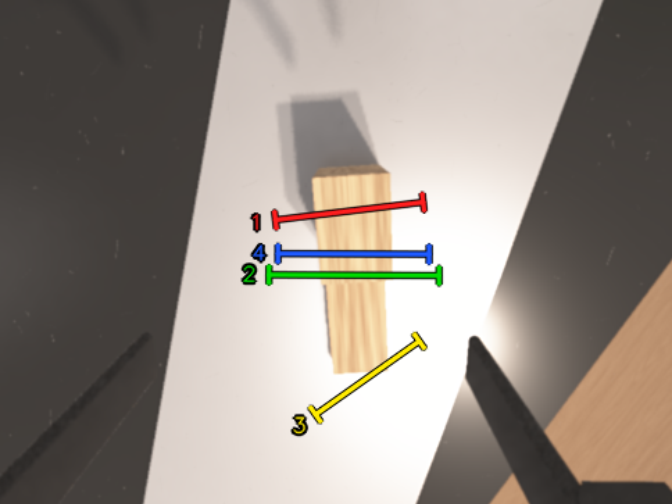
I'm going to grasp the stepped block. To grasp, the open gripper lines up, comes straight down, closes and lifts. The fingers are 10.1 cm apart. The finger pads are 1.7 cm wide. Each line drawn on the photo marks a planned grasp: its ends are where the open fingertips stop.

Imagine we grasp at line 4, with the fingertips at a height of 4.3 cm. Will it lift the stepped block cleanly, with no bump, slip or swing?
Yes
